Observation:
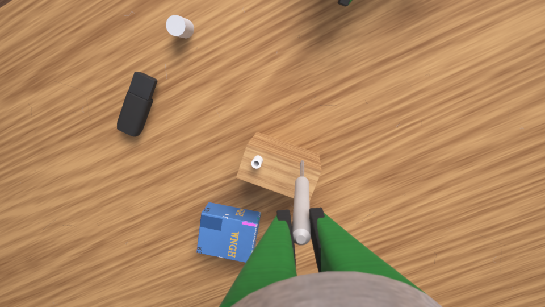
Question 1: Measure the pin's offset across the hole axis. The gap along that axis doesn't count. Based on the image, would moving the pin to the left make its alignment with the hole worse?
No
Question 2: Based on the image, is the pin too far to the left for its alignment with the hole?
No
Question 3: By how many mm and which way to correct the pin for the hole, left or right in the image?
30.5 mm left
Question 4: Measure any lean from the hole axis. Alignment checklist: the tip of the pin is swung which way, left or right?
left
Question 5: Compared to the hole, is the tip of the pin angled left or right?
Left.
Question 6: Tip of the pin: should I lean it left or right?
Right.
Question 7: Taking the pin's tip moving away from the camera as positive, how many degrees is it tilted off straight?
-4°
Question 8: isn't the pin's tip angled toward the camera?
yes
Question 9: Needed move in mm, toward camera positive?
-12.5 mm
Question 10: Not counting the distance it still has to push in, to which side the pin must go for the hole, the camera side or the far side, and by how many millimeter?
To the far side, 12.5 mm.
